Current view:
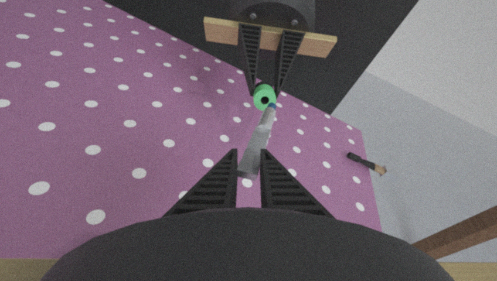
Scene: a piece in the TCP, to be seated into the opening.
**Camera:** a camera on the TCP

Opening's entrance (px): [264, 100]
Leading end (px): [271, 106]
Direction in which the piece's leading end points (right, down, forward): [0.23, -0.50, 0.84]
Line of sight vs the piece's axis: 22°
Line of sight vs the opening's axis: 20°
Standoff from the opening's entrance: 14 mm
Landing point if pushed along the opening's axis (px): [270, 99]
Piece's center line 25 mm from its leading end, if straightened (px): [275, 121]
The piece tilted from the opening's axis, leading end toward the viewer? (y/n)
No
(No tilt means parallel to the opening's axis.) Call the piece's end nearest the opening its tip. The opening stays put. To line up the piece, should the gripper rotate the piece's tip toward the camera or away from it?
Rotate the tip 3° toward the camera.
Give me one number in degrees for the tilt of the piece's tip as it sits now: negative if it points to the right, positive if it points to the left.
-12°
